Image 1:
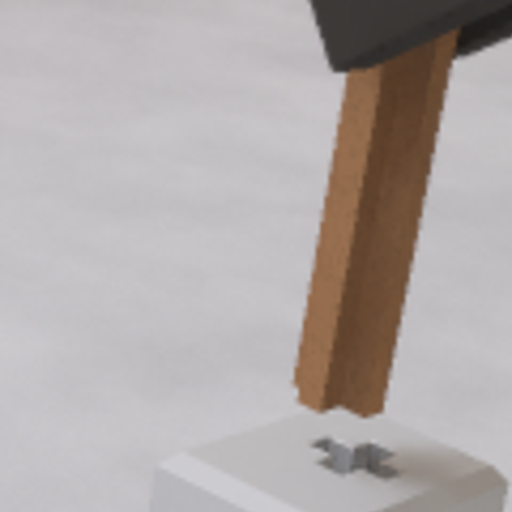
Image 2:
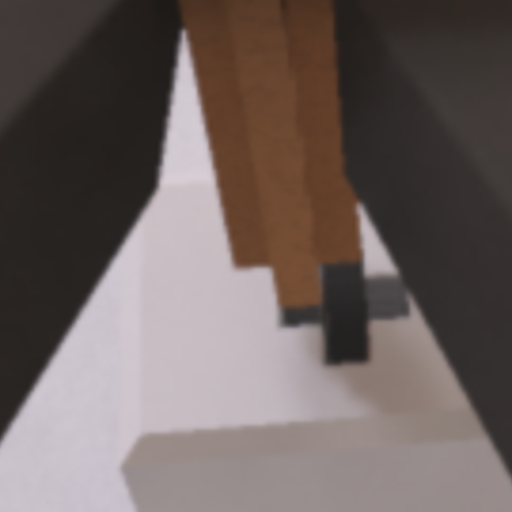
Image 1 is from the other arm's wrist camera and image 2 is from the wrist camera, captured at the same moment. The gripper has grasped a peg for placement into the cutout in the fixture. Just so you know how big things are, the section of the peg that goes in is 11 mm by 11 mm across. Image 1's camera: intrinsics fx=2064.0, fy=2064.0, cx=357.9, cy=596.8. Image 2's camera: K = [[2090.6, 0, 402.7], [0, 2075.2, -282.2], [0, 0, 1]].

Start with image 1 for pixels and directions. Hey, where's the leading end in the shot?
(337, 398)
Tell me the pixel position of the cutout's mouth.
(357, 457)
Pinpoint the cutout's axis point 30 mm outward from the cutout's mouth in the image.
(403, 219)
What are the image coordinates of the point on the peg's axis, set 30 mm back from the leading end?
(383, 151)
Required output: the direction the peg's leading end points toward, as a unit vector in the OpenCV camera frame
[-0.18, 0.88, 0.45]
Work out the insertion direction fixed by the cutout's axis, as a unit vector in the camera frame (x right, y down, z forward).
[-0.18, 0.88, 0.45]
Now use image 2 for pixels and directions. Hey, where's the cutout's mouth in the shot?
(343, 300)
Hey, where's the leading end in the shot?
(297, 245)
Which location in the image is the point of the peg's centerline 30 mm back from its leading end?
(273, 77)
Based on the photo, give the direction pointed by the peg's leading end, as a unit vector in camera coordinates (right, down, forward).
[0.02, 0.62, 0.78]
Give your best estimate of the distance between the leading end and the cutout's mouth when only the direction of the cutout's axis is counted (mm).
8 mm
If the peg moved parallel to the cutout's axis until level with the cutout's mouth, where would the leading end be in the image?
(302, 282)
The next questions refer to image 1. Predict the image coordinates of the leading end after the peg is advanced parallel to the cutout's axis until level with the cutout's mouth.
(326, 458)
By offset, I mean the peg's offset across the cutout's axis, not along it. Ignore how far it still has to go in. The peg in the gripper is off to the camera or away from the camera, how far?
To the camera, 2 mm.
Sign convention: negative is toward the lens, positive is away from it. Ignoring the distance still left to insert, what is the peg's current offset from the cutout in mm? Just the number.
-2
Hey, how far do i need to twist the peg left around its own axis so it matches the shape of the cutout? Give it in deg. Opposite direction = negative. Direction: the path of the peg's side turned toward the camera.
-0.7
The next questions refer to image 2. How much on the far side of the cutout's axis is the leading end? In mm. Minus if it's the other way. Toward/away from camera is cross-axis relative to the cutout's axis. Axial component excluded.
2
